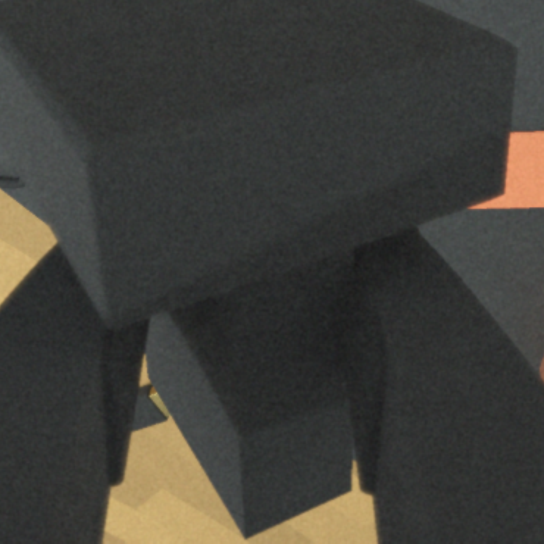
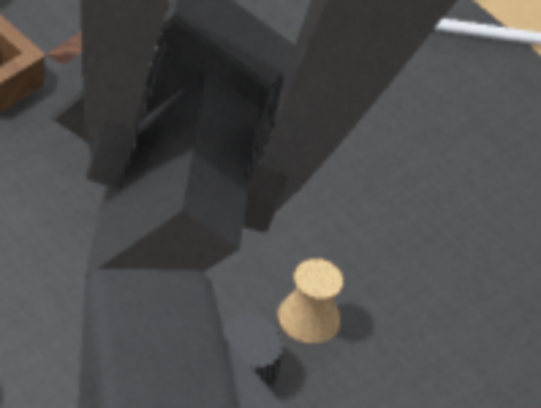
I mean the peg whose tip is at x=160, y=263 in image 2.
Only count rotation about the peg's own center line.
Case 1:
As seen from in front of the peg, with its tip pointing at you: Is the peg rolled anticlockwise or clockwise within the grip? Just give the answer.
Clockwise
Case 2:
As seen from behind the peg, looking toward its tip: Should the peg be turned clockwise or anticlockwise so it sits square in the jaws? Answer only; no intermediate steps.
Clockwise
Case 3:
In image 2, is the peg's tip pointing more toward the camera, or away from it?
Toward
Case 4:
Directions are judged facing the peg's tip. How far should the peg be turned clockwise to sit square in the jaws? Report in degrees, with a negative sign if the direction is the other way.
-28
